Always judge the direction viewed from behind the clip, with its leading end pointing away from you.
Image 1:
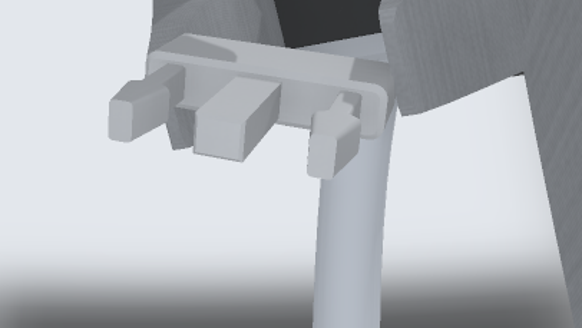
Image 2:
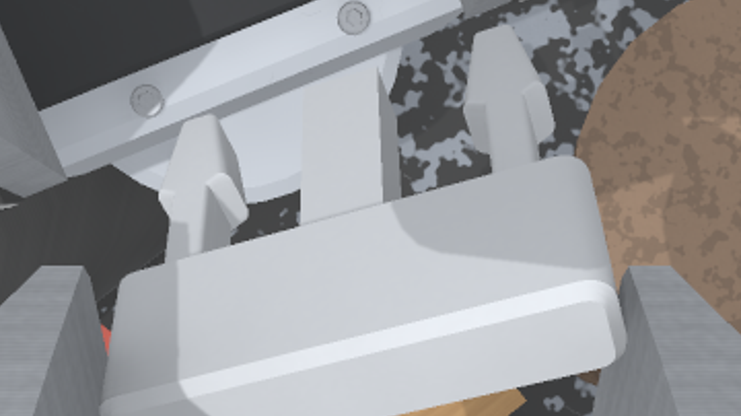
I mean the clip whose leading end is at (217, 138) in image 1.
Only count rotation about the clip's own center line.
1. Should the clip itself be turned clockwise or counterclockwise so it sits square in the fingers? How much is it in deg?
18.8° clockwise
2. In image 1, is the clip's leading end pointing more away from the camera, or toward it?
toward
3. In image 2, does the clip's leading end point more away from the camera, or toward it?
away
